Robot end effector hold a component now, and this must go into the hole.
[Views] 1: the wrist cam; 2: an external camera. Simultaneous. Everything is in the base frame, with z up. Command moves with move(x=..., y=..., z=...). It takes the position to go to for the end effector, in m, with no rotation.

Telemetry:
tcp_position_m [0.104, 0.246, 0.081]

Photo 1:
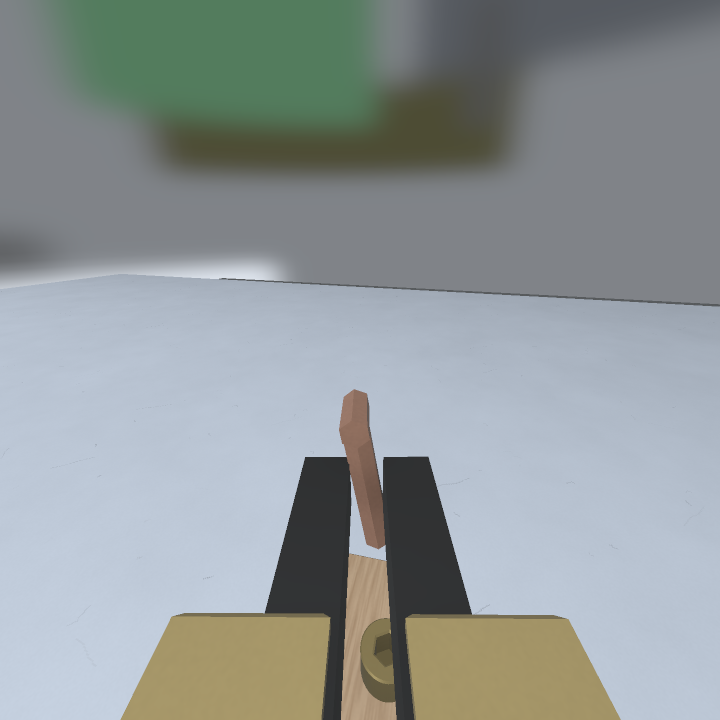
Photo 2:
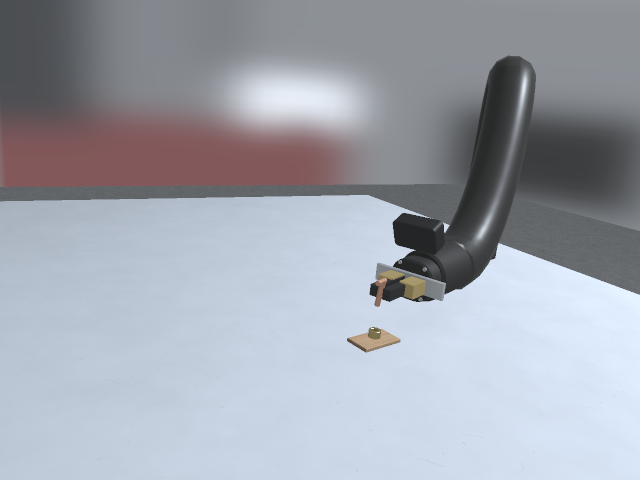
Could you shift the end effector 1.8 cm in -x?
move(x=0.086, y=0.246, z=0.081)
